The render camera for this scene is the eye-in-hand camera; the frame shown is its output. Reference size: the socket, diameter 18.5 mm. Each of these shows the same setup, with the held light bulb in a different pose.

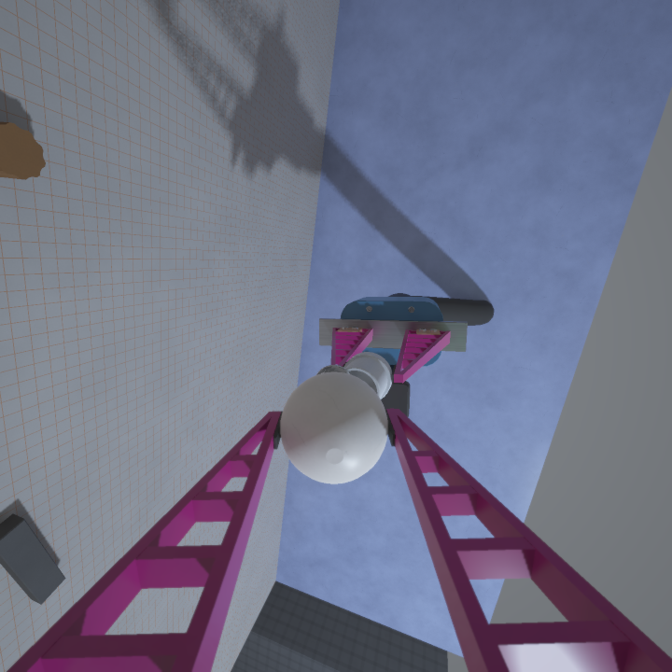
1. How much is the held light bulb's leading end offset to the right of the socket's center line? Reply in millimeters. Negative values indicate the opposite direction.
-9.4

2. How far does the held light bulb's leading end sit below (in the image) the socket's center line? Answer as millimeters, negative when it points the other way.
-3.8

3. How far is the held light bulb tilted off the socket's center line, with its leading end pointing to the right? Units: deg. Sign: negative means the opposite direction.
-19

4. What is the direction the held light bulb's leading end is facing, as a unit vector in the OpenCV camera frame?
[-0.01, -0.23, 0.97]

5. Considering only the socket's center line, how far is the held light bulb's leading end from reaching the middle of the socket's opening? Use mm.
2.7 mm

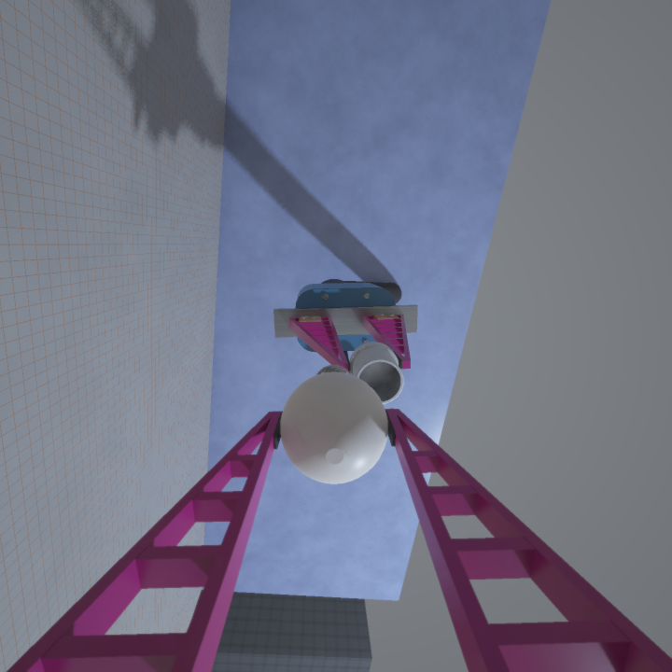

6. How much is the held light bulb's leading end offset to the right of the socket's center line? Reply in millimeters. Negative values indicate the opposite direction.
-19.5

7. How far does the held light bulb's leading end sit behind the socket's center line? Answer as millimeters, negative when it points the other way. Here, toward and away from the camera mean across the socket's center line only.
-4.5

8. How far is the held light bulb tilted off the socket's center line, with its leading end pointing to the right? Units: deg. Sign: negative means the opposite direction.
0

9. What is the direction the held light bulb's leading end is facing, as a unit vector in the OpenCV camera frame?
[-0.01, -0.23, 0.97]

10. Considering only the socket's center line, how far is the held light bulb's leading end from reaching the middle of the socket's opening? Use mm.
0.9 mm

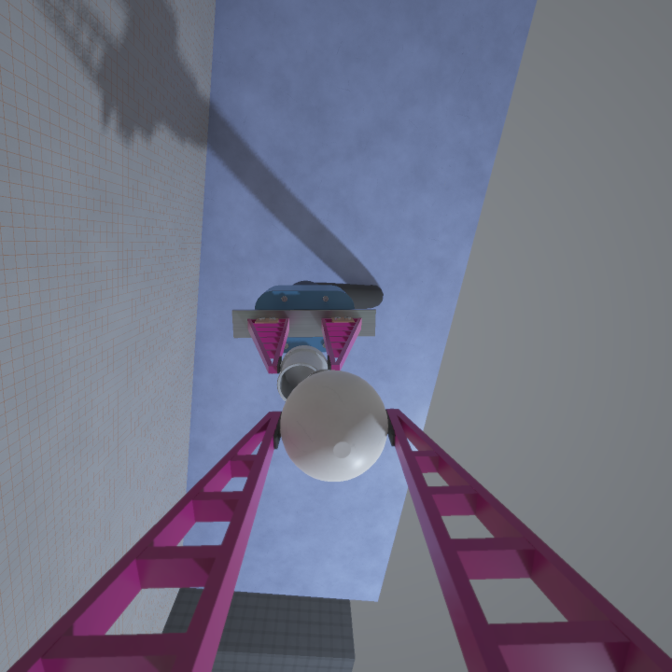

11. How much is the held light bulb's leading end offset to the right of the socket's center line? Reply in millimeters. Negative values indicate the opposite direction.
9.7

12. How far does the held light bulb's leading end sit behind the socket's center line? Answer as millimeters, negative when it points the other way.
-2.5

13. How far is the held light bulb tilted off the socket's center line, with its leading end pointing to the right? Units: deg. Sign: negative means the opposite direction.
-6

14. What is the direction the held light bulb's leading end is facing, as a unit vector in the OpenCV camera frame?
[-0.13, -0.16, 0.98]

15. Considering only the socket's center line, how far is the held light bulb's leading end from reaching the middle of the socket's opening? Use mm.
4.6 mm

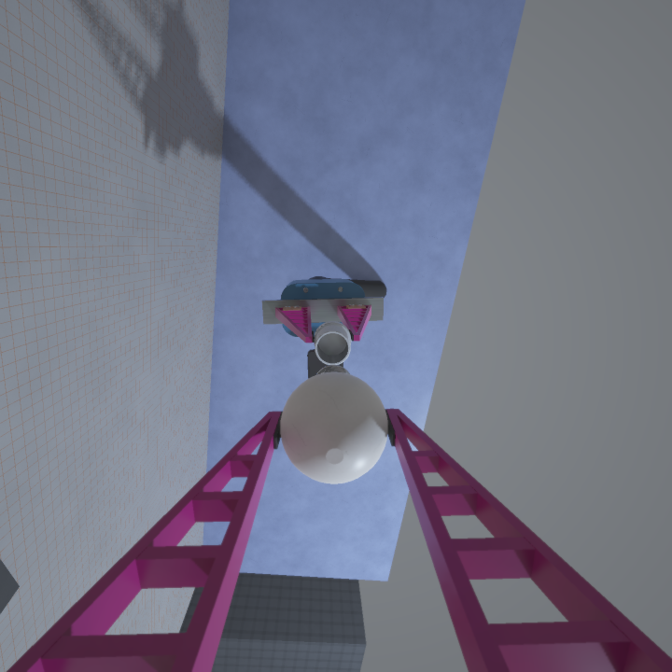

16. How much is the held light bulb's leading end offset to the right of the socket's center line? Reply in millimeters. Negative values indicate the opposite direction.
0.0

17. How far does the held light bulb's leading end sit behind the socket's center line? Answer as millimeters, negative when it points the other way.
0.0

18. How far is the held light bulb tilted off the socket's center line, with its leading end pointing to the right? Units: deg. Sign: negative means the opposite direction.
0

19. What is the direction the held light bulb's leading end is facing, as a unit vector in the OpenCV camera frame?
[-0.01, -0.23, 0.97]

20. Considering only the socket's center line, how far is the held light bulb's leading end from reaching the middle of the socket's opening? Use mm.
54.8 mm

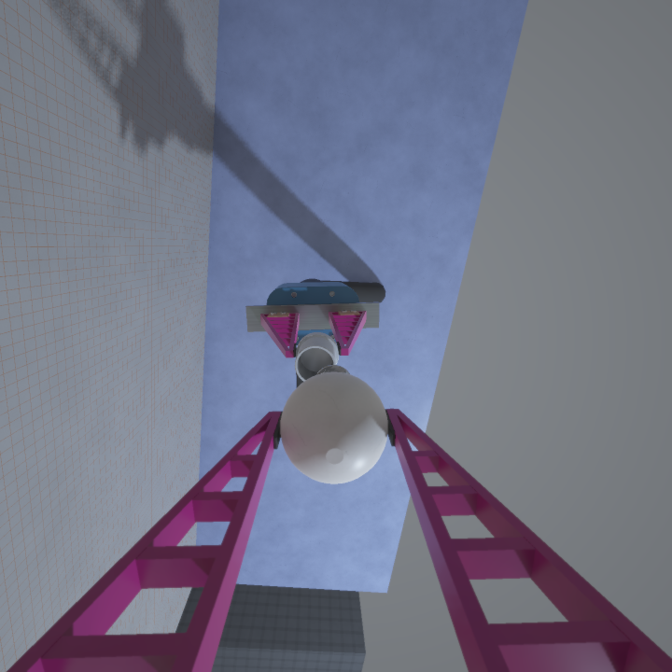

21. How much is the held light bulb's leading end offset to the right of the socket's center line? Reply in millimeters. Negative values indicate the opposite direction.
8.8

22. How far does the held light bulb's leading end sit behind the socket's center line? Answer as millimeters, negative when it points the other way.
-1.6

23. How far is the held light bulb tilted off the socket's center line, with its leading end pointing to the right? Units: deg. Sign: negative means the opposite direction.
0

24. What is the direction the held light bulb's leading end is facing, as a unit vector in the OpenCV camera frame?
[-0.01, -0.23, 0.97]

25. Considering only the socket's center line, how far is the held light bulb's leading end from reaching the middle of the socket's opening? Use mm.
25.7 mm

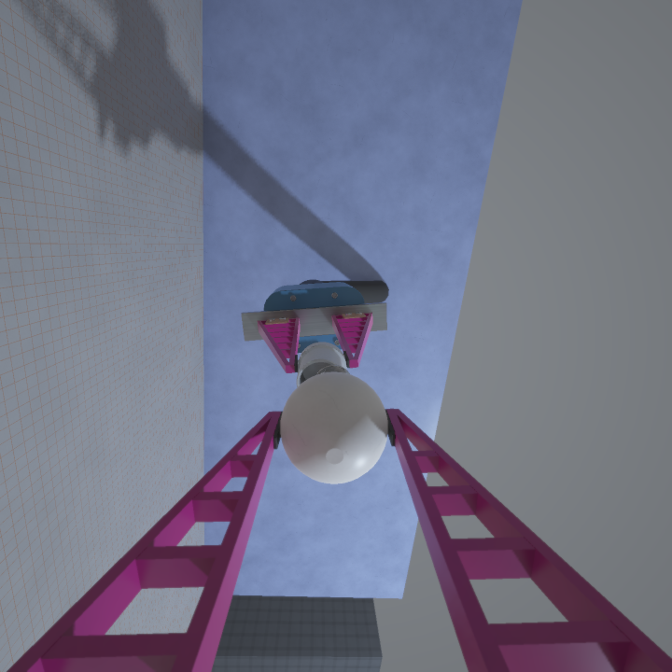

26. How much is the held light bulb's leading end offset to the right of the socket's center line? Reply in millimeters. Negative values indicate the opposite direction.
5.4

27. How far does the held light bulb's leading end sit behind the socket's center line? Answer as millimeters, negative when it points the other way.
-0.5

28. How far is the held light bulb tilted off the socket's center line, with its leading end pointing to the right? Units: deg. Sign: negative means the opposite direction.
0

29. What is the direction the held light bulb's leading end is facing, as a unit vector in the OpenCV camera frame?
[-0.01, -0.23, 0.97]

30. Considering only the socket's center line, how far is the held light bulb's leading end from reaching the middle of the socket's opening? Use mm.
0.7 mm

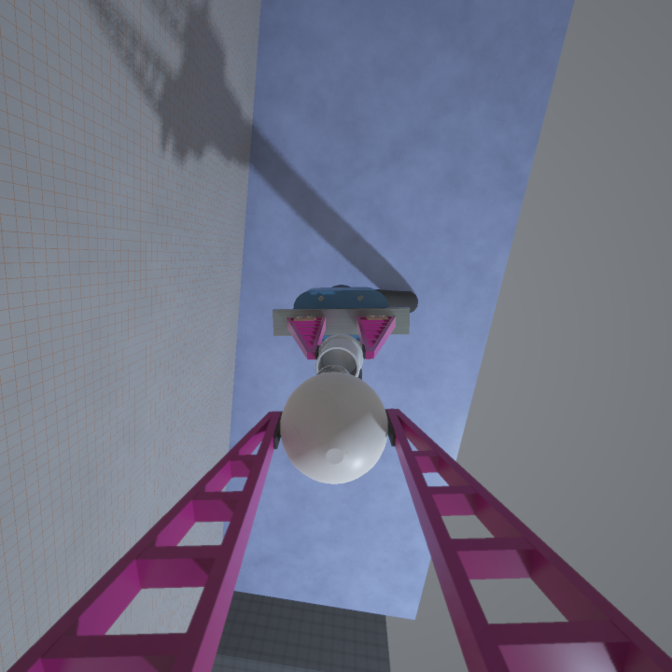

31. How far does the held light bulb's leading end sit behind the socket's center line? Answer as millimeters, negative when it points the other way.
2.0

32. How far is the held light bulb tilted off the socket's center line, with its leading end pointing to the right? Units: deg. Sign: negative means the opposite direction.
-6

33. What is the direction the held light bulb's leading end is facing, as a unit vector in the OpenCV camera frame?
[-0.01, -0.23, 0.97]

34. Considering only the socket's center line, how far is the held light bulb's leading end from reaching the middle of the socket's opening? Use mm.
15.3 mm

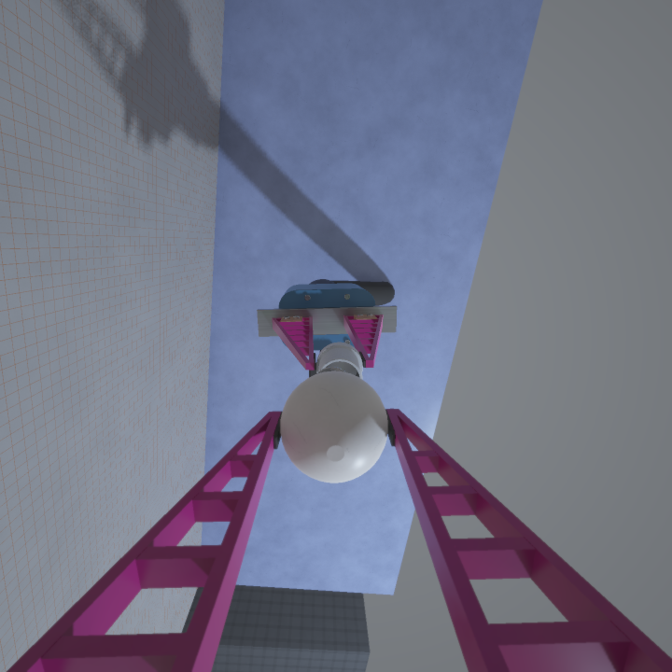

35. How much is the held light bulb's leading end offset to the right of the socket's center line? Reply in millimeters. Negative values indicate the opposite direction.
-3.6

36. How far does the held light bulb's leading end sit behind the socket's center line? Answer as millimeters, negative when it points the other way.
-2.4

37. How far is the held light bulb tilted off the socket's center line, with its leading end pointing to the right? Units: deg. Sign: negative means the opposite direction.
-1

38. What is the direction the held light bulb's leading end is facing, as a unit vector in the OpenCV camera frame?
[-0.03, -0.20, 0.98]

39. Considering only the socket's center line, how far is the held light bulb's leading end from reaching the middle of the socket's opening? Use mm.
10.8 mm
